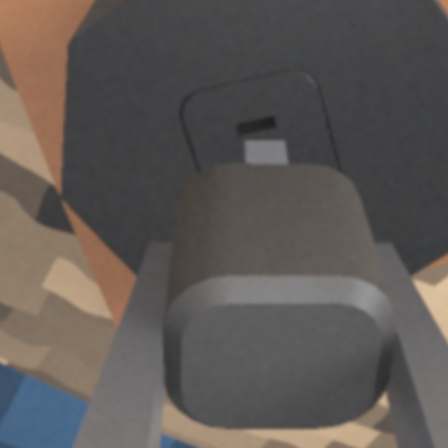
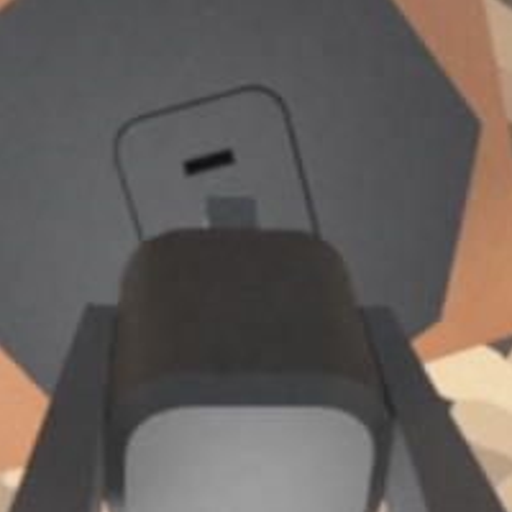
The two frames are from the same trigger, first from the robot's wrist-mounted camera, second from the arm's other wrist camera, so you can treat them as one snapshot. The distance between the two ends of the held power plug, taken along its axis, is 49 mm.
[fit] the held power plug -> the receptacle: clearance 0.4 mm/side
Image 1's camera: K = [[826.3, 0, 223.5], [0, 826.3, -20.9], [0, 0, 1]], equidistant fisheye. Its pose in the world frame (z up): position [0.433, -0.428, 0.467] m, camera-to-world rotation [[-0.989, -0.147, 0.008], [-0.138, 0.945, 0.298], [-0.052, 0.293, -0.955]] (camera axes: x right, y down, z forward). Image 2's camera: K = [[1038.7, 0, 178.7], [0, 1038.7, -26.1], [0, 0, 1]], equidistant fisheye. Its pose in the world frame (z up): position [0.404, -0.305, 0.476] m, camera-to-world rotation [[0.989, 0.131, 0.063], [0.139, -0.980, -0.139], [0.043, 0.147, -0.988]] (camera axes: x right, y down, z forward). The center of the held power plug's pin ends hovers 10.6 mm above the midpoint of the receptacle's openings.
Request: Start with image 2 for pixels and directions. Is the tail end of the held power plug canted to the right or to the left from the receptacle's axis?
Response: Left
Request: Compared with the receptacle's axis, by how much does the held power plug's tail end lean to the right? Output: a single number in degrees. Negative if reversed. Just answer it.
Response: -4
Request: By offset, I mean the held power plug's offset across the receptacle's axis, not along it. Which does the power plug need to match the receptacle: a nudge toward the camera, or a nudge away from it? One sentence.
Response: It needs a nudge toward the camera.
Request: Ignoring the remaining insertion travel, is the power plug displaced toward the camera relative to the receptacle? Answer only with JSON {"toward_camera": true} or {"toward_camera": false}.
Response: {"toward_camera": false}
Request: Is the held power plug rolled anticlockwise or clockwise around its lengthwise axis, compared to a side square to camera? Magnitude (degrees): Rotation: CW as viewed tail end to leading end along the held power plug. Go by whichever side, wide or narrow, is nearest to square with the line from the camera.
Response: 6° clockwise
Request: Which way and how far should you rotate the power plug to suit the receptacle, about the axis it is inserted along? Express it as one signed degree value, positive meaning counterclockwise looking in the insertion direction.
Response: +16°
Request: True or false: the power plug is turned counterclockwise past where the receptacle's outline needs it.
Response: False
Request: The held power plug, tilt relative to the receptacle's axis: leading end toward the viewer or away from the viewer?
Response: Toward
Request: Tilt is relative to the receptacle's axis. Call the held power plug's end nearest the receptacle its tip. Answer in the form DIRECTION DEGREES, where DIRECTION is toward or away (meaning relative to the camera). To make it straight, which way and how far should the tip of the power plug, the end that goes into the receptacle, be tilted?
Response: away 4
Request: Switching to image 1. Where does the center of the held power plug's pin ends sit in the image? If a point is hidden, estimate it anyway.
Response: x=263, y=178
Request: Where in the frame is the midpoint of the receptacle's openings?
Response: x=264, y=156
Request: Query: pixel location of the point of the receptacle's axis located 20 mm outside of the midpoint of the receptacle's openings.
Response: x=263, y=218
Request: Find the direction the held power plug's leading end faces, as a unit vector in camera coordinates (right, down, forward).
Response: [0.00, -0.22, 0.98]
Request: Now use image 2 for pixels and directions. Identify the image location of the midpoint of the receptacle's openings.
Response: x=220, y=202
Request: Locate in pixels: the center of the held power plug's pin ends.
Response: x=228, y=243
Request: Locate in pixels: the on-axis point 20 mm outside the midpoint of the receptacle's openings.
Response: x=233, y=260
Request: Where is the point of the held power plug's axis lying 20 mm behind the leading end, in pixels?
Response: x=234, y=322
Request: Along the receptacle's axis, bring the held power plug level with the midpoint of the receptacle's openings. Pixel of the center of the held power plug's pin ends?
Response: x=221, y=214
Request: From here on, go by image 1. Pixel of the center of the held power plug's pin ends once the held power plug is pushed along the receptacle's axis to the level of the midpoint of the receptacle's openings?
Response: x=263, y=148
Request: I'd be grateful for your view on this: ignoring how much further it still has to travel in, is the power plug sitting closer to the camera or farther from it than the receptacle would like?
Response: closer
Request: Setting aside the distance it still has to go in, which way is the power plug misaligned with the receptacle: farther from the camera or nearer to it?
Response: Nearer
